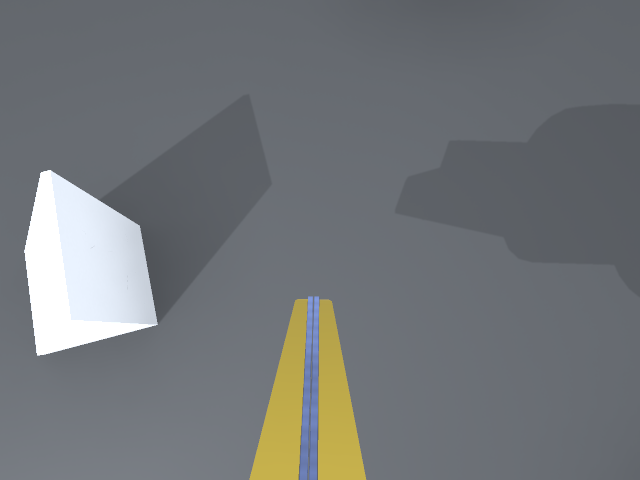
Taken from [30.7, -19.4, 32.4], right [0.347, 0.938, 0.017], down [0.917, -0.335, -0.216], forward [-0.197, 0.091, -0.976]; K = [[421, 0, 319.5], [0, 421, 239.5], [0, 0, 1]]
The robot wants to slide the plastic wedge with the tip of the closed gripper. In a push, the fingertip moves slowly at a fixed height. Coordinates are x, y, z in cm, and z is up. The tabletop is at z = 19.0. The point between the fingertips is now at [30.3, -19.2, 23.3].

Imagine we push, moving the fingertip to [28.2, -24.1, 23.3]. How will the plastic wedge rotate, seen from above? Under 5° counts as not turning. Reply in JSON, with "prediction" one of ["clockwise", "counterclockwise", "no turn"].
{"prediction": "clockwise"}

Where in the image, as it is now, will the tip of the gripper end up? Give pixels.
[68, 298]

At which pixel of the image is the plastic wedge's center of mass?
[80, 277]
